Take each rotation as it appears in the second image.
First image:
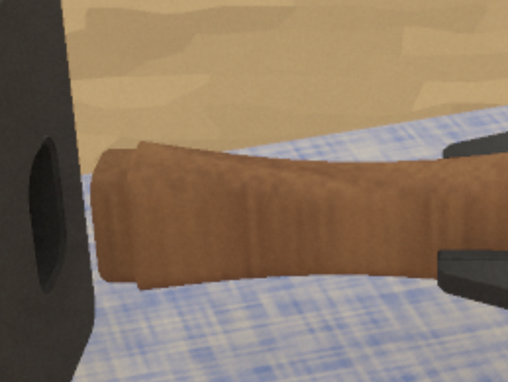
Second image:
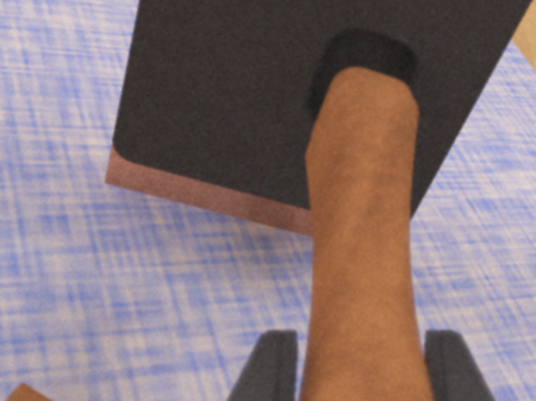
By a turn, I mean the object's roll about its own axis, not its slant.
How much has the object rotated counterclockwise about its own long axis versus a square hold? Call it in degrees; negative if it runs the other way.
-20

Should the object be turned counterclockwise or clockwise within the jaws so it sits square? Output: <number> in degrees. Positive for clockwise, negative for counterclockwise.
-20
